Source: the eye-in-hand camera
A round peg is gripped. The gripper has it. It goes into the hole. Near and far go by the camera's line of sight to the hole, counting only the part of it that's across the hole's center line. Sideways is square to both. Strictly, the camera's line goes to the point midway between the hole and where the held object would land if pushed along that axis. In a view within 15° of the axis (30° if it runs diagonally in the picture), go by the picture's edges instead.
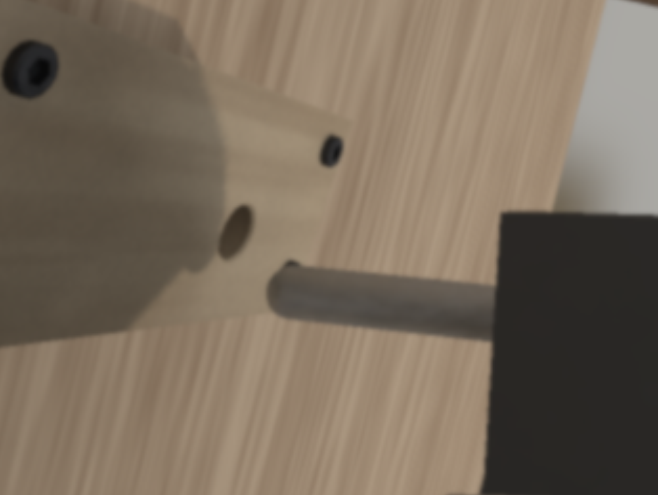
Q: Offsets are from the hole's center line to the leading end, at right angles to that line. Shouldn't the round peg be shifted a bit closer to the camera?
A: No
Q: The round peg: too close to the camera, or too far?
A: Too close
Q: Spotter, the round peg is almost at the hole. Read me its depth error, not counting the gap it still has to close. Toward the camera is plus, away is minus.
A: +1.1 mm
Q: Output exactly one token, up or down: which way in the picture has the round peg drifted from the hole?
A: down
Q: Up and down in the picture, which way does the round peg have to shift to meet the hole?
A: Up
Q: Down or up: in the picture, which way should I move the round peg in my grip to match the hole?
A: up
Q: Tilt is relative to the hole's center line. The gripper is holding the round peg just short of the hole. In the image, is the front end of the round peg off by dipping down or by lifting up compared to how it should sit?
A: down
